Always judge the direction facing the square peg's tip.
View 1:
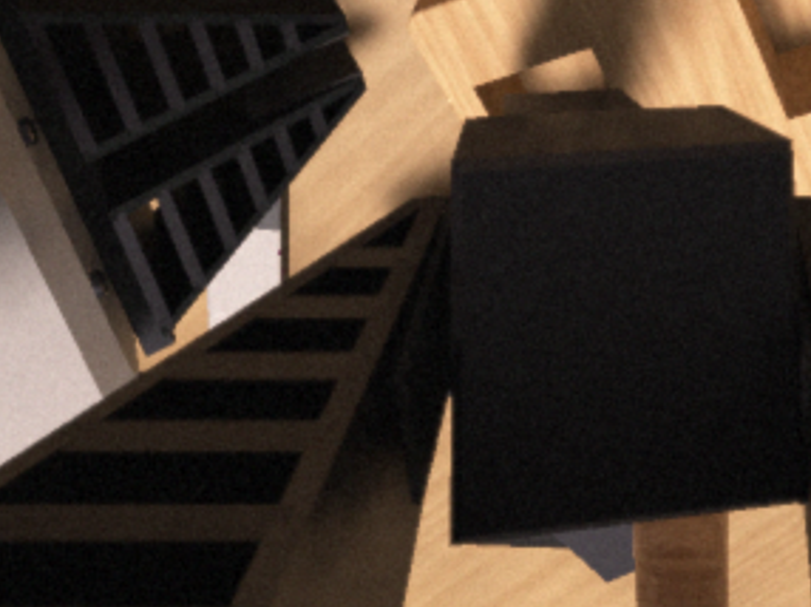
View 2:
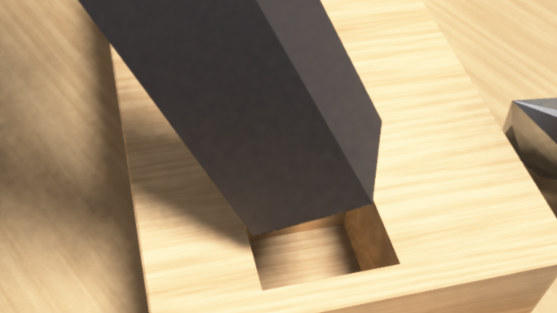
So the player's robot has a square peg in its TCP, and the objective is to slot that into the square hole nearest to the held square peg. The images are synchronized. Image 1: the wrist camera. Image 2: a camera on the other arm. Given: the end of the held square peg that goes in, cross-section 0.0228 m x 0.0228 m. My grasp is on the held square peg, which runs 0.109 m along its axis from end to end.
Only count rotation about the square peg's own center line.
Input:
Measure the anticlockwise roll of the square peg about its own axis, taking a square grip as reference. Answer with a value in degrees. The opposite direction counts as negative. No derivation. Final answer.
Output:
-2

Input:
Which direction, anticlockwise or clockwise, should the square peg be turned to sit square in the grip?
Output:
Anticlockwise
